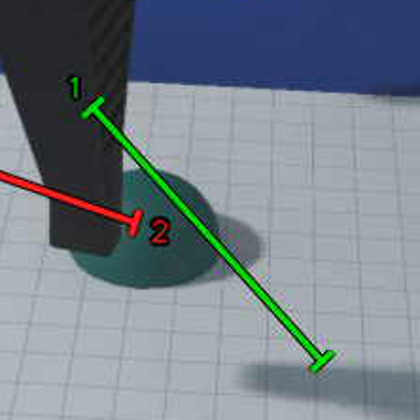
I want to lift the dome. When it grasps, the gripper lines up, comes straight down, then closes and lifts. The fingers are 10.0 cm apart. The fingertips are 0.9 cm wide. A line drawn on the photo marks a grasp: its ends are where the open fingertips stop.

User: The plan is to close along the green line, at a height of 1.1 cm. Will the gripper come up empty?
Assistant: Yes
